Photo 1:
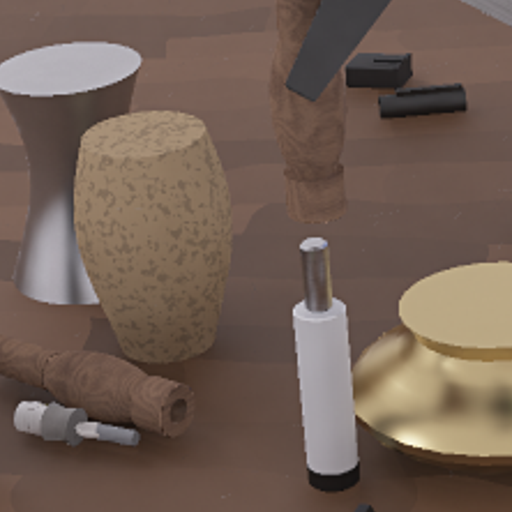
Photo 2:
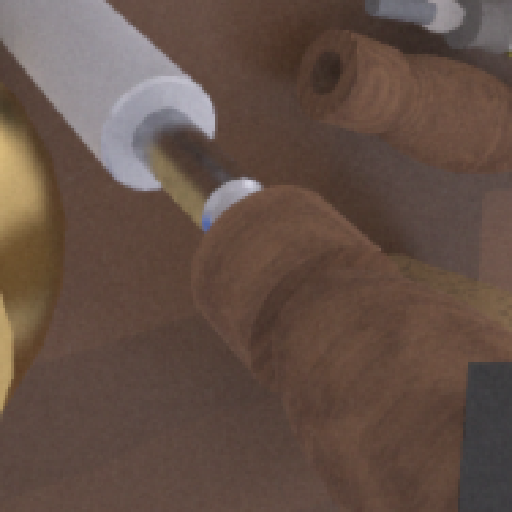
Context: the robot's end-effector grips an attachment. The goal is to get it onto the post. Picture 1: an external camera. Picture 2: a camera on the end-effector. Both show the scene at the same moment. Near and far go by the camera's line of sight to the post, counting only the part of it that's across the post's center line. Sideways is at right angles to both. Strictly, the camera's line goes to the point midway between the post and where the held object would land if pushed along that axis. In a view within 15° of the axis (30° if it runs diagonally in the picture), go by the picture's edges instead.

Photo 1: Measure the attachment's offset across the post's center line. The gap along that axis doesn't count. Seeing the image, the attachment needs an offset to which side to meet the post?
The left
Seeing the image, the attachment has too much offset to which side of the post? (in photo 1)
The right
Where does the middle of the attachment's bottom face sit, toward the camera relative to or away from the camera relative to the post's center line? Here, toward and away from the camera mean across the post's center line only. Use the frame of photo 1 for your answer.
Toward
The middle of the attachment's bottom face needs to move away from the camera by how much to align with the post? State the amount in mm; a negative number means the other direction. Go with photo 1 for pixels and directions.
1.2
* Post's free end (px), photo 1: (313, 242)
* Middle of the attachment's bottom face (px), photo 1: (317, 211)
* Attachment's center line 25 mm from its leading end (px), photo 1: (310, 136)
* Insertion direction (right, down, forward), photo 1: [0.10, 0.91, 0.41]
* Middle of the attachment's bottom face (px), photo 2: (265, 258)
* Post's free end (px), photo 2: (238, 215)
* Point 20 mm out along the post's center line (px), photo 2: (324, 301)
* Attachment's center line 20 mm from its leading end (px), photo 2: (361, 356)
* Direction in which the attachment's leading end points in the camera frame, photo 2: [-0.52, -0.37, 0.77]
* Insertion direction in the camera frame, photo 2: [-0.52, -0.37, 0.77]
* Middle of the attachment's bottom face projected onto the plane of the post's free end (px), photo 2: (221, 213)
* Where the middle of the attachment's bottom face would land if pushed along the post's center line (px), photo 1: (320, 243)
